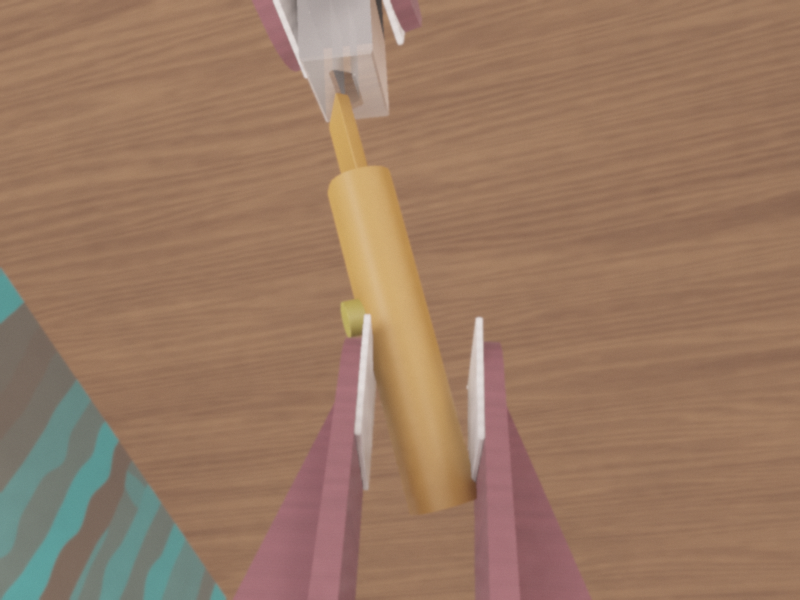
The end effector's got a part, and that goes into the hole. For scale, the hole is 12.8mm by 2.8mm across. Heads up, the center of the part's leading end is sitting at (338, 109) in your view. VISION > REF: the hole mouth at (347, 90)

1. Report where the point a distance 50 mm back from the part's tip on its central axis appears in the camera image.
(410, 378)
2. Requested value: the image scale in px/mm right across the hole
5.8
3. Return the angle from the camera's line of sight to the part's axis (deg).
63°
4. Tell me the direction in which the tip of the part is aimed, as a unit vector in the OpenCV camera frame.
[-0.25, -0.94, 0.21]
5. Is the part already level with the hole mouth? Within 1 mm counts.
yes
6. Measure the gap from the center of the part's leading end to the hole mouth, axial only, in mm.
0.6 mm
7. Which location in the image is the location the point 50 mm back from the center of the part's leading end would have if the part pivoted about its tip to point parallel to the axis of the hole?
(351, 386)
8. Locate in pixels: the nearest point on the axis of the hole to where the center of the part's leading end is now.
(347, 93)
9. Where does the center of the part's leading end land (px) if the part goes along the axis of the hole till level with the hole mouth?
(338, 106)
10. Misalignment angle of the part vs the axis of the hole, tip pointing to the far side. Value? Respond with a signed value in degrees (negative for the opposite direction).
-1
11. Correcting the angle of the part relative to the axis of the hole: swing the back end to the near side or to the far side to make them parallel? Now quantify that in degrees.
near side, 1°
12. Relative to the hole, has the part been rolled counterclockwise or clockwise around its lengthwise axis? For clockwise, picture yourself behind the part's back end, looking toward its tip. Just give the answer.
clockwise
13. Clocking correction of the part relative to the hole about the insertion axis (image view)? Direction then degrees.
CCW 17 deg
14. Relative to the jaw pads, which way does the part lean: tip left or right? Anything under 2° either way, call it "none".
left
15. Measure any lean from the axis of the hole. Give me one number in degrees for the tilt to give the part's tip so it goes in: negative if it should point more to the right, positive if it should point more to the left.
-11°
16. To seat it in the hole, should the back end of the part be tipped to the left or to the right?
left
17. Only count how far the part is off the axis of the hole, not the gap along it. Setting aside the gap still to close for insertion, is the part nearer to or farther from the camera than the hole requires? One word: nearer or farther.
farther
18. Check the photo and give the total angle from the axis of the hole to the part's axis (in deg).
11°
